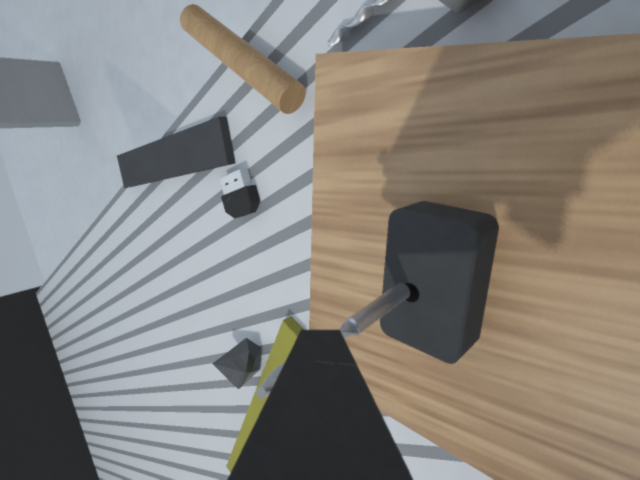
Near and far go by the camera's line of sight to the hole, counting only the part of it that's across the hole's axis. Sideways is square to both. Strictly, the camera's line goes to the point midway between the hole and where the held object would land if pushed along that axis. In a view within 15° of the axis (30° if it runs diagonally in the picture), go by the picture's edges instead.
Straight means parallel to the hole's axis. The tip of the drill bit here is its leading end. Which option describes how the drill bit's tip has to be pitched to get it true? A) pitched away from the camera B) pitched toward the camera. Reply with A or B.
A

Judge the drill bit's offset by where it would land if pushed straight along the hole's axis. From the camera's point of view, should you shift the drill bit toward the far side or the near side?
The near side

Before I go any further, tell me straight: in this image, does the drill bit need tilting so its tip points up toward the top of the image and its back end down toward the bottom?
No

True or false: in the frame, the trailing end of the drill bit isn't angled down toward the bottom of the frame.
False

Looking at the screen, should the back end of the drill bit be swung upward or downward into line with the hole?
upward

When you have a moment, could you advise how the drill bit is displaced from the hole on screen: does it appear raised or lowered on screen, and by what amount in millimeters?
Raised, 2.0 mm

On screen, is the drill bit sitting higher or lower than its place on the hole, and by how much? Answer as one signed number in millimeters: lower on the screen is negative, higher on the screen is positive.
+2.0 mm

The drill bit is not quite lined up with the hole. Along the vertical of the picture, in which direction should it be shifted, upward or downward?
Downward
